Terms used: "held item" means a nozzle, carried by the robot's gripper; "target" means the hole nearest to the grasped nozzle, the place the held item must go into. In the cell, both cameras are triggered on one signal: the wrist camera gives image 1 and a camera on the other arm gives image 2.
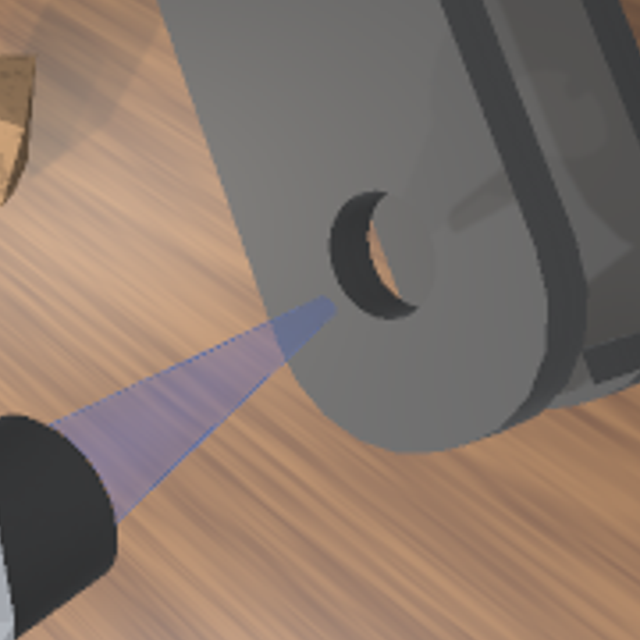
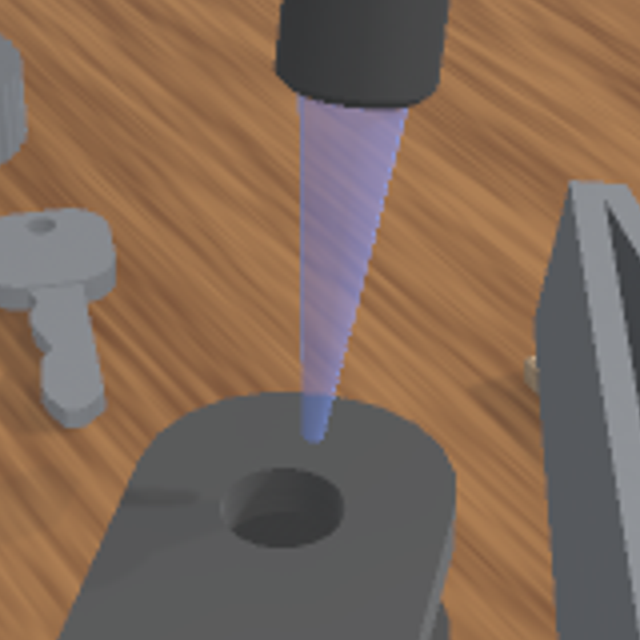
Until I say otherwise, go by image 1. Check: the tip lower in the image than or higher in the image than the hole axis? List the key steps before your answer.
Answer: Tip at (326, 306), hole at (380, 255)
Gap along the axis ≈ 6.4 mm
Pushed straight in, it lands at (374, 293)
Its miss has a component of 35.6 px toward the bottom of the picture
Scale that way ≈ 11.02 px/mm
Offset = 35.6 / 11.02 = 3.2 mm
So: Lower
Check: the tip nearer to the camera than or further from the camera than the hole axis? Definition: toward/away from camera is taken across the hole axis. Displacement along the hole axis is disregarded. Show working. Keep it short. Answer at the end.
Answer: Image 1: tip at (326, 306), hole at (380, 255)
Image 2: tip at (312, 437), hole at (282, 507)
Let g be the gap along the axis, d the offset away from image 1's camera, and s the offset downward in image 1
s ≈ 3.2 mm
In image 1 it looks 5.7 mm out along the axis: 0.66 g + 0.75 d - 0.01 s = 5.7
In image 2 it looks 6.5 mm out along the axis: 0.77 g - 0.2 d + 0.6 s = 6.5
Solving: g = 6.5 mm, d = 2.0 mm
So: Further
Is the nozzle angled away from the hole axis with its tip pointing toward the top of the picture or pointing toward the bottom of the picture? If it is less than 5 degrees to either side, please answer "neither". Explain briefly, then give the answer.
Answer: Tip at (326, 306)
30 mm back along its center line: (95, 464)
If it were straight, that would be at (70, 373)
The difference has a component of 95.1 px toward the bottom of the picture
At about 12.55 px/mm, that's 95.1 / 12.55 = 7.6 mm
Its tail end leans asin(7.6 / 30) = 15° that way, so its tip points toward the top of the picture
So: Up
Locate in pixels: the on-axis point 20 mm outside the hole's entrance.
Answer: (223, 294)
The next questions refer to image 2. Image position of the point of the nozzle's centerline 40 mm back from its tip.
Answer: (362, 26)
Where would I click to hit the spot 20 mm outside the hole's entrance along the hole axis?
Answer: (280, 335)
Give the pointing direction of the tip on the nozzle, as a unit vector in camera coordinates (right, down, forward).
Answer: [-0.10, 0.93, 0.36]
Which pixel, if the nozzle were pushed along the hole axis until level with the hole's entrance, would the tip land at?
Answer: (312, 490)
